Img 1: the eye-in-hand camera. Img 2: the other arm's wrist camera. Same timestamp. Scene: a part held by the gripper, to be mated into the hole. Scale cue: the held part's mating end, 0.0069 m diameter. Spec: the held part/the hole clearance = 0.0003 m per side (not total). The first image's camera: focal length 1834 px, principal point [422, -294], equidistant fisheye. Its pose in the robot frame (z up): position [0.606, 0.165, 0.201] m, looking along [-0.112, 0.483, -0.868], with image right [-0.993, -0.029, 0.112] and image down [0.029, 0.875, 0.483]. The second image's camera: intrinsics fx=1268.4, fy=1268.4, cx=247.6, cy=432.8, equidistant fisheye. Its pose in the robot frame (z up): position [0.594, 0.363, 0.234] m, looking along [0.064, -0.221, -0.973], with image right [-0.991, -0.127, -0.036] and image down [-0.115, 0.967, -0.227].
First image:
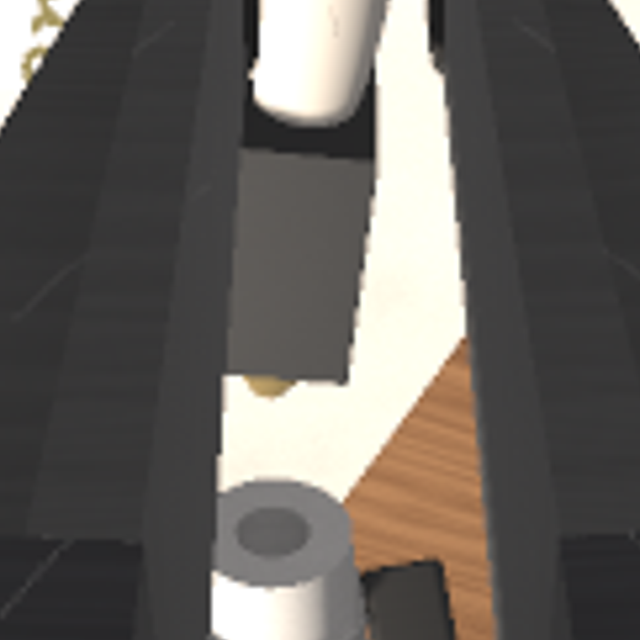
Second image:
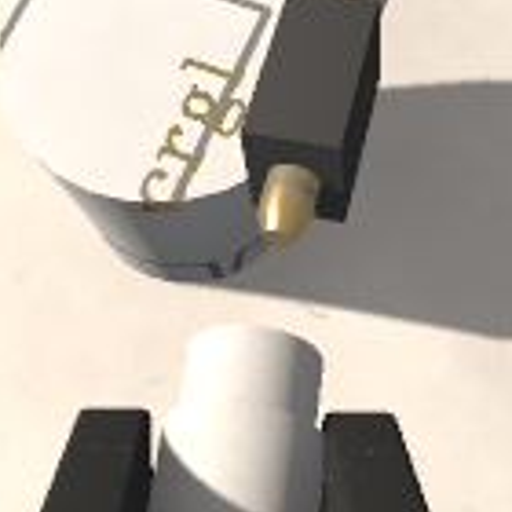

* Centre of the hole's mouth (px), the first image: [272, 531]
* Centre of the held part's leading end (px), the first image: [268, 384]
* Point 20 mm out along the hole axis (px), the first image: [265, 386]
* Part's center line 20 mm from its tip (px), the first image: [289, 224]
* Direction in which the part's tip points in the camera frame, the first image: [-0.14, 0.92, 0.36]
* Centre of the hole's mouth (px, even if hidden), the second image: [256, 356]
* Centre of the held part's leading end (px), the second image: [277, 238]
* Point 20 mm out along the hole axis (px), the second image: [276, 214]
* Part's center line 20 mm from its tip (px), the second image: [313, 112]
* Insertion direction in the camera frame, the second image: [-0.13, 0.92, -0.38]
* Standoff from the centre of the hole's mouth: 18.1 mm
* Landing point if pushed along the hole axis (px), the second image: [259, 366]
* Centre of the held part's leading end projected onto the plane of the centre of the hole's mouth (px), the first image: [275, 514]

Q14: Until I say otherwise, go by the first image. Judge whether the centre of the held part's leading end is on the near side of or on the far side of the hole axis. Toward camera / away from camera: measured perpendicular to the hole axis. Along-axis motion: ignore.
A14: Far side

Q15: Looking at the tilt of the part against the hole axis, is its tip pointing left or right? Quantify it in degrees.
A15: 7 degrees left
